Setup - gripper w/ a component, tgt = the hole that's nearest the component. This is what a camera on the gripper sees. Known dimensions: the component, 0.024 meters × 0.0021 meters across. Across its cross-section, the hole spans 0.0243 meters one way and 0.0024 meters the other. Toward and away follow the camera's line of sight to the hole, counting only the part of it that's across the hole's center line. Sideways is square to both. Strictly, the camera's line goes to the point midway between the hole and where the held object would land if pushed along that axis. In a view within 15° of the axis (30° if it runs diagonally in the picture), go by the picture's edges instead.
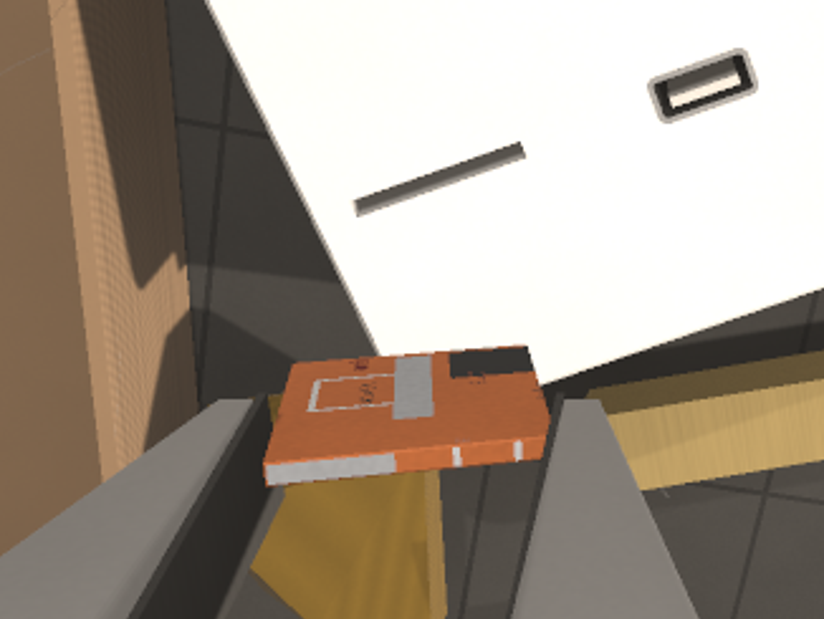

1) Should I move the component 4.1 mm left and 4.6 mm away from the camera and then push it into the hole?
No. That move goes the wrong way. Tilt the component's rear end 4 degrees left and 11 degrees away from the camera, pivoting on its leading end. Turn it 18 degrees counterclockwise, as seen from its rear end. Shift the component 4.1 mm left and 4.6 mm toward the camera. Then slide it straight in.
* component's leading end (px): (412, 362)
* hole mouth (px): (438, 179)
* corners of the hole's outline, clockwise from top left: (349, 201), (520, 141), (527, 157), (356, 217)
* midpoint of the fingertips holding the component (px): (418, 444)
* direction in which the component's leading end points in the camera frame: [-0.22, -0.21, 0.95]
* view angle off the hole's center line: 19 degrees
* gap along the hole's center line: 46.2 mm
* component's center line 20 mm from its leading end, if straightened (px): (384, 452)
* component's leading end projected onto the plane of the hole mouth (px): (457, 220)
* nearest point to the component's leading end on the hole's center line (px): (387, 312)
